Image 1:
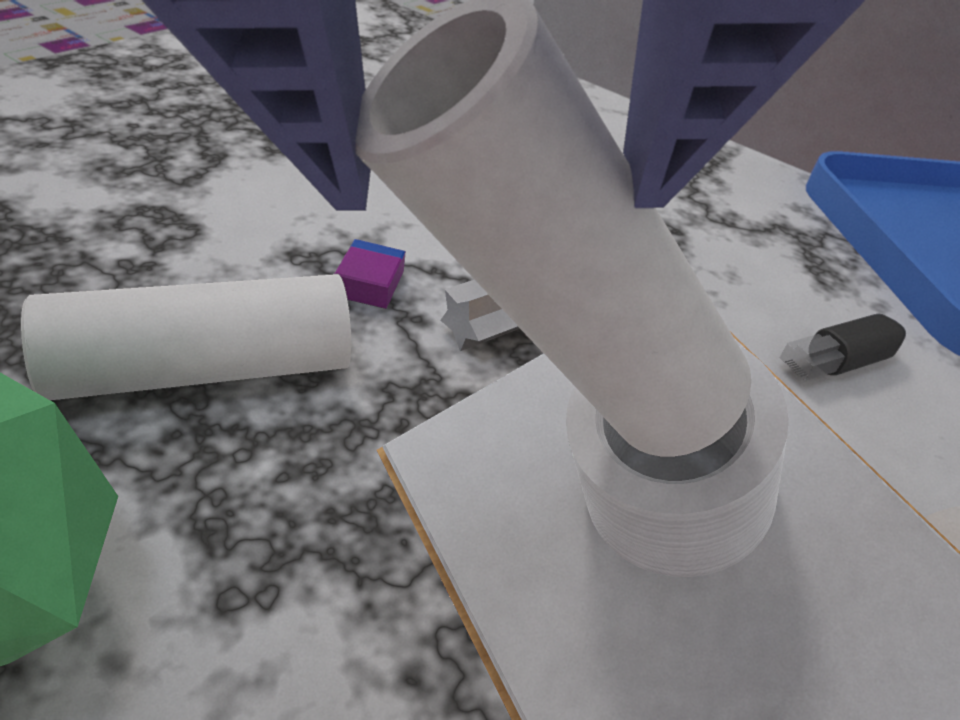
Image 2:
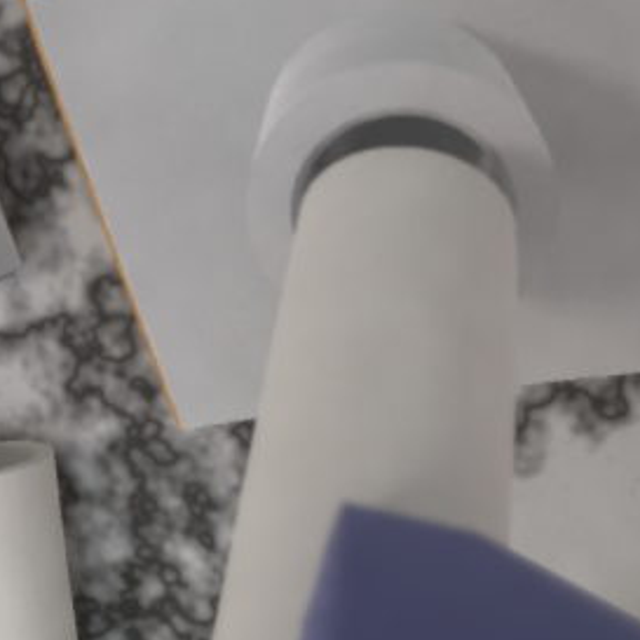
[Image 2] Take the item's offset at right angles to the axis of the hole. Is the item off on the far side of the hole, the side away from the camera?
No

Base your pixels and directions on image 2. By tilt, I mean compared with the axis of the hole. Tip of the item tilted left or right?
Right

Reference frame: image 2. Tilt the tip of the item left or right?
Left

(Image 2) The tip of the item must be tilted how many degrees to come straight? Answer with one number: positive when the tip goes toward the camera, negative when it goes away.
-18°

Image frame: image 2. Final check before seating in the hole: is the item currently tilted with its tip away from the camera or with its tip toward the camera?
It is tilted with its tip 18° toward the camera.

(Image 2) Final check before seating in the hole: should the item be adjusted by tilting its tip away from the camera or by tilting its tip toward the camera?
It should be adjusted by tilting its tip 18° away from the camera.
